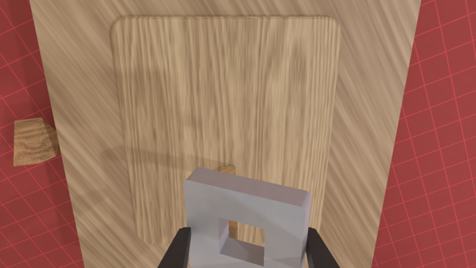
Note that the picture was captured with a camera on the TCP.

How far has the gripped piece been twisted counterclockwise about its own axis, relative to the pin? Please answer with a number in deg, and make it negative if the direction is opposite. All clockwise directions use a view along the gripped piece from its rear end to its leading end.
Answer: -0.4
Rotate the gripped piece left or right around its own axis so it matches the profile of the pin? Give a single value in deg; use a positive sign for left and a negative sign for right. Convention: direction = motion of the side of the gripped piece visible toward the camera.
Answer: 0.4
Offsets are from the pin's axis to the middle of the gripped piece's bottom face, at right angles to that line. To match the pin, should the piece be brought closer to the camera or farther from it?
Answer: Farther
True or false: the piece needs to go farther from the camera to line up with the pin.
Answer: True
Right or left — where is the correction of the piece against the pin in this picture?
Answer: Left
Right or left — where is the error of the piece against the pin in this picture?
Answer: Right
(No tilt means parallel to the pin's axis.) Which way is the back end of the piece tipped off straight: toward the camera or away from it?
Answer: The back end is tipped away from the camera.
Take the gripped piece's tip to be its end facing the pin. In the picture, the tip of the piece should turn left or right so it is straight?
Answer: left
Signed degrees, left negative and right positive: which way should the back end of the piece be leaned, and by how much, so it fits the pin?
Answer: +22.5°
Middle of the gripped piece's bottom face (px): x=249, y=225
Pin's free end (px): x=228, y=237
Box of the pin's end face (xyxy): [221, 231, 234, 242]
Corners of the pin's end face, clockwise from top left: x=221, y=231, x=234, y=231, x=234, y=242, x=221, y=242
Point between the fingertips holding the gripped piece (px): x=247, y=230
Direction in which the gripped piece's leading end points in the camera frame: [0.36, -0.44, 0.82]
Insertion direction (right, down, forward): [-0.02, -0.42, 0.91]
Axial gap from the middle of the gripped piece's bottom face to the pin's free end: 11.8 mm
